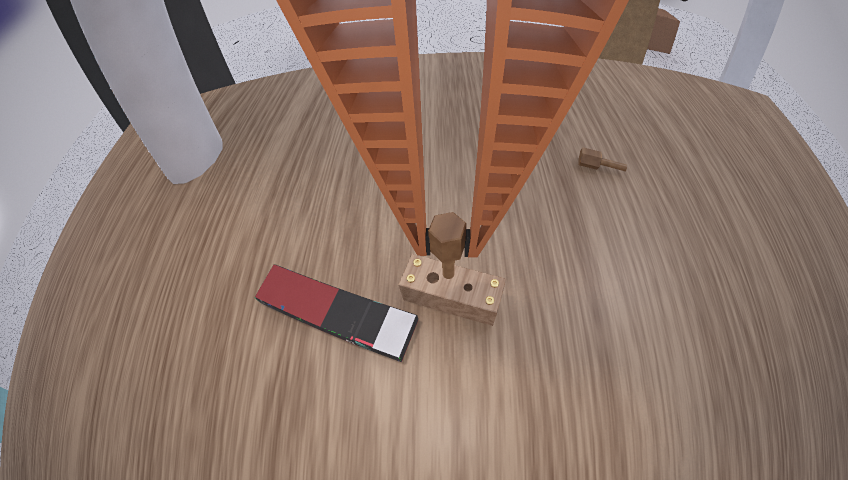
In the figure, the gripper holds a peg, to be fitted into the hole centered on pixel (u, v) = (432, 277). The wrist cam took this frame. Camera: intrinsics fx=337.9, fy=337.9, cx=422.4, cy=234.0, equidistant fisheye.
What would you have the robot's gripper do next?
Shift the peg 8.2 mm left and 6.5 mm away from the camera. Then slide it straight in.
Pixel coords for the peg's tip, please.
(448, 273)
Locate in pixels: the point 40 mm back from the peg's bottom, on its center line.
(447, 226)
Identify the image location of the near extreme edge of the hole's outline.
(433, 283)
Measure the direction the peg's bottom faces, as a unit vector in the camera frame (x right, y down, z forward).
[0.08, 0.55, 0.83]
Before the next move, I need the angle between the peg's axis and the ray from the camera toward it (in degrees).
27 deg
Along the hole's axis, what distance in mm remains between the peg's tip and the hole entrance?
15.8 mm
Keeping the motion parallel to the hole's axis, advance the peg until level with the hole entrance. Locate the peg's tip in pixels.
(449, 287)
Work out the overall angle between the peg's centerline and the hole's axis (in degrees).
1 deg
